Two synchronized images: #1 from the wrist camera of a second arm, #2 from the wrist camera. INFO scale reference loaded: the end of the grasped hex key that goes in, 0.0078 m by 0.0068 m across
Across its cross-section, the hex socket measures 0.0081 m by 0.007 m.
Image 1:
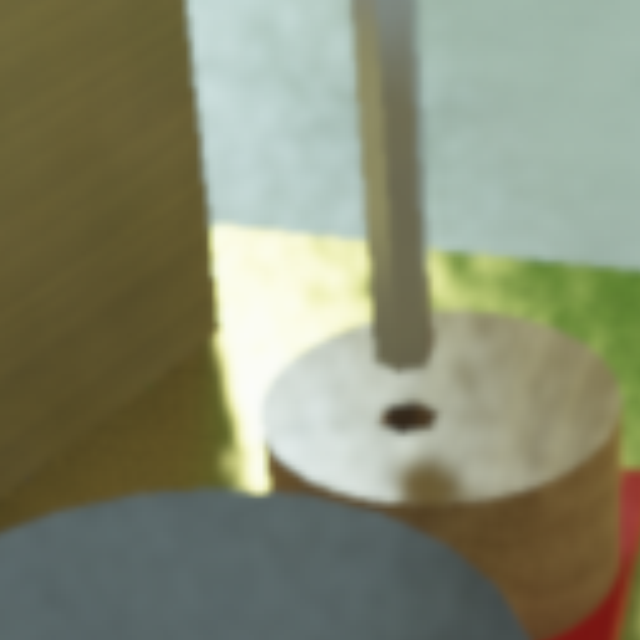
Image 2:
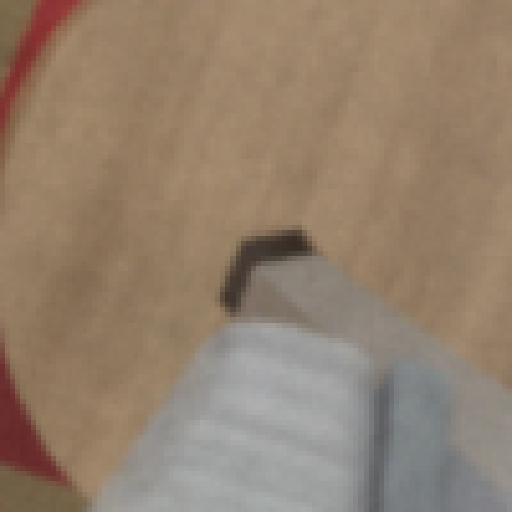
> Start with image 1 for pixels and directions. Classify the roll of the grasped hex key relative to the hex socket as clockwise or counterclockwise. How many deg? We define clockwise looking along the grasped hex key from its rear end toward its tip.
0°
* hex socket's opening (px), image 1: (408,417)
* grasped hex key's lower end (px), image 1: (404,358)
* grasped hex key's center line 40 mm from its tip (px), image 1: (386,48)
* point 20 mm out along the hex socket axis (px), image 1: (400,275)
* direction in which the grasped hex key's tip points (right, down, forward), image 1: [0.04, 0.80, 0.59]
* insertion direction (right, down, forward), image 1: [0.04, 0.80, 0.59]
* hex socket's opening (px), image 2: (278,287)
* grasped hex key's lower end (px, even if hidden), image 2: (292,314)
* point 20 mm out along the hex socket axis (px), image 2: (321,325)
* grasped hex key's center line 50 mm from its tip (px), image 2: (444,457)
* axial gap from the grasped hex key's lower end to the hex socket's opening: 8.9 mm
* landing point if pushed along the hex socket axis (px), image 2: (275,297)
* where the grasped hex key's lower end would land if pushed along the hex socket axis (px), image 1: (407,420)
